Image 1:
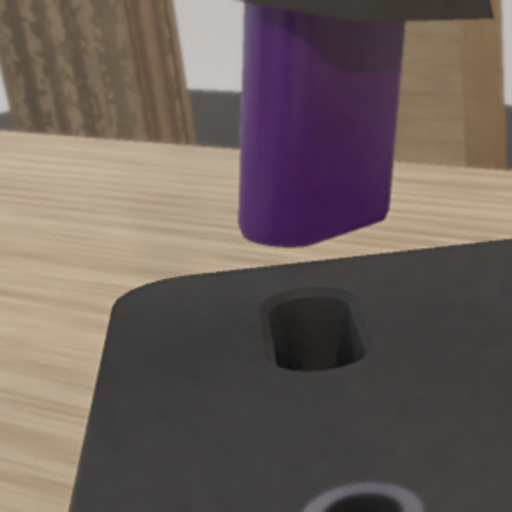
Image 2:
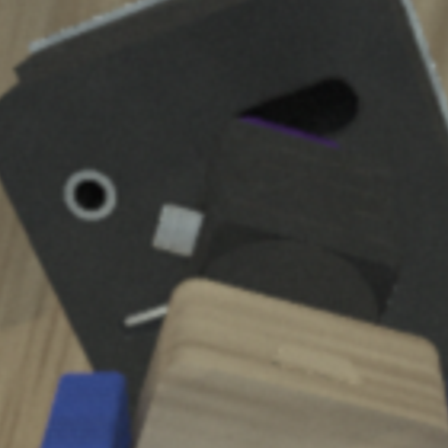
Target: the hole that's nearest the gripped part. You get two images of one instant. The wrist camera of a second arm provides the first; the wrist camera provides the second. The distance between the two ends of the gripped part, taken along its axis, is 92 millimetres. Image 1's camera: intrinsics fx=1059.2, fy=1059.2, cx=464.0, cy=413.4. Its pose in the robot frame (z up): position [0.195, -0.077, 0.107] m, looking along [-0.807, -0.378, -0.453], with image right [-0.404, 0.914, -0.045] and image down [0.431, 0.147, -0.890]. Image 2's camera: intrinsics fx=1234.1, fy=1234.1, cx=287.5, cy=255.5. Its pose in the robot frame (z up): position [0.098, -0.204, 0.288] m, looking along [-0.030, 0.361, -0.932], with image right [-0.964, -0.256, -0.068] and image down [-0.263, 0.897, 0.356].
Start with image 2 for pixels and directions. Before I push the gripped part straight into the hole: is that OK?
Not yet. Tilt the gripped part's tail end 6° left and 8° towards the camera, pivoting on its tip. Roll it 39° counterclockwise, as seen from its tail end. Shift the gripped part 2.4 mm towards the camera. Then push it straight in.
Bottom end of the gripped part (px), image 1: [317, 225]
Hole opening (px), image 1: [313, 325]
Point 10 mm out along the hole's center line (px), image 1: [304, 244]
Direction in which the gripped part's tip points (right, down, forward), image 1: [-0.11, 0.90, 0.41]
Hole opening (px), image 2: [295, 119]
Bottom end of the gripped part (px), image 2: [285, 149]
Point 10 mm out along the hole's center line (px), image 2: [292, 133]
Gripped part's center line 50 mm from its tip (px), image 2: [284, 292]
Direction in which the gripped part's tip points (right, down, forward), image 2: [0.00, -0.49, 0.87]
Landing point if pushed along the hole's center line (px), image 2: [290, 131]
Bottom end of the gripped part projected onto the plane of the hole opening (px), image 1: [329, 329]
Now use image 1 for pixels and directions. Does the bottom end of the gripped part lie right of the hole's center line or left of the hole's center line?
Right
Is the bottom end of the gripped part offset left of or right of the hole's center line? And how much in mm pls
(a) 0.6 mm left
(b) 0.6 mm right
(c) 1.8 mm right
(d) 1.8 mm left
c
